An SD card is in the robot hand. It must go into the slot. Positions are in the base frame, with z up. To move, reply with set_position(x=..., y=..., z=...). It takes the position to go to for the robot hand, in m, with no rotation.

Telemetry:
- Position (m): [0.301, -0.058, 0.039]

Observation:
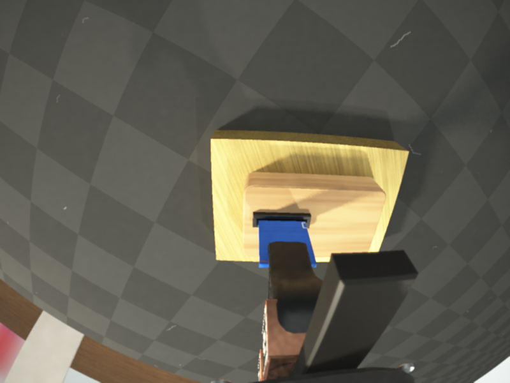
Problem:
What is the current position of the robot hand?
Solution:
[0.301, -0.058, 0.039]
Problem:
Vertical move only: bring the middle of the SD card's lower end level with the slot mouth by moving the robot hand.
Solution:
set_position(x=0.301, y=-0.058, z=0.039)
